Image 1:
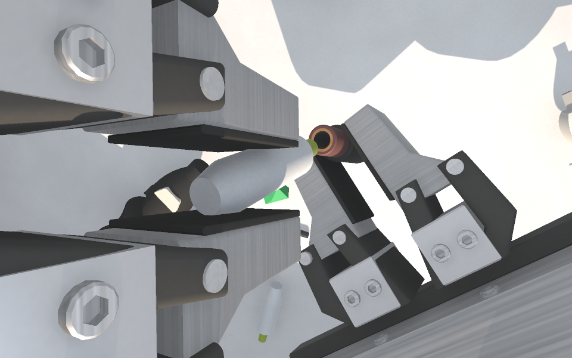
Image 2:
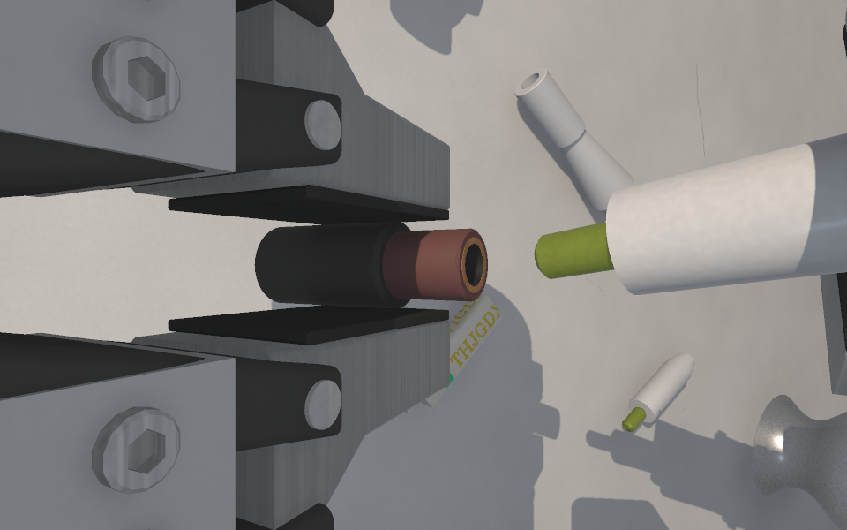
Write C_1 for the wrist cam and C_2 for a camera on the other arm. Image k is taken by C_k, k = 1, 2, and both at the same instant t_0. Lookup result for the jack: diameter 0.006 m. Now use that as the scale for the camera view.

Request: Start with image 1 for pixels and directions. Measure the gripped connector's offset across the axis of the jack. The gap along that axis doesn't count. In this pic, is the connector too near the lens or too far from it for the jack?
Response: Too near
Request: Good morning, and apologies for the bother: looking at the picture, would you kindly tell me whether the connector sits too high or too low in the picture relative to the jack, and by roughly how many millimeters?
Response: Too low, by 3.0 mm
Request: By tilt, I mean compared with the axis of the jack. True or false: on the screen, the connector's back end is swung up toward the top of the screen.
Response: False
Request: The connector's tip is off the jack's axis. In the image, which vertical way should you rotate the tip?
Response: Down
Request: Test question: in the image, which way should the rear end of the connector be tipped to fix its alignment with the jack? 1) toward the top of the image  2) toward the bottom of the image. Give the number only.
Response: 1
